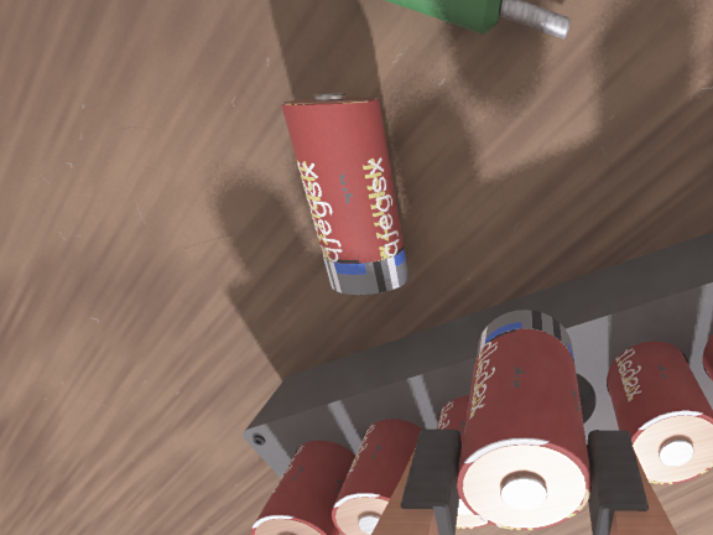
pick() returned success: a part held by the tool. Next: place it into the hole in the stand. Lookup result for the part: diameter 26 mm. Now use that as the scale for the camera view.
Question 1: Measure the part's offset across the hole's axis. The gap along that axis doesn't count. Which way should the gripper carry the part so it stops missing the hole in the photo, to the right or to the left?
It should carry it to the right.
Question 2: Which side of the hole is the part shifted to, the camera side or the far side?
The camera side, 30.3 mm.
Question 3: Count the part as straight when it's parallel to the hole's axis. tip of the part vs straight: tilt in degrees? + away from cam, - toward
-2°
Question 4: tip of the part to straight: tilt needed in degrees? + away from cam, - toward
+2°
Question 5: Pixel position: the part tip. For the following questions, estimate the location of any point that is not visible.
(524, 353)
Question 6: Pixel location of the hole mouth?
(557, 403)
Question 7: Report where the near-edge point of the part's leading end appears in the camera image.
(521, 309)
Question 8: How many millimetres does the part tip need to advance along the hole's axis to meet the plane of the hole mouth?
19.0 mm
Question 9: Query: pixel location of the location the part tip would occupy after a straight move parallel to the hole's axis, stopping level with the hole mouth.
(525, 323)
